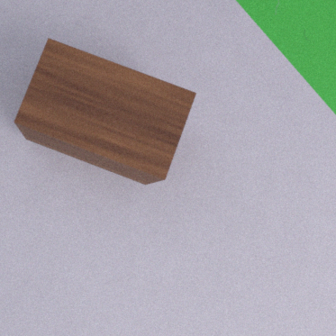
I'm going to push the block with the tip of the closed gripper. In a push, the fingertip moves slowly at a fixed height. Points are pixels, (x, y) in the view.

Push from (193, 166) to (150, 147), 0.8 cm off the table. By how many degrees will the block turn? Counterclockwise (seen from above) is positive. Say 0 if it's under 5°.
0
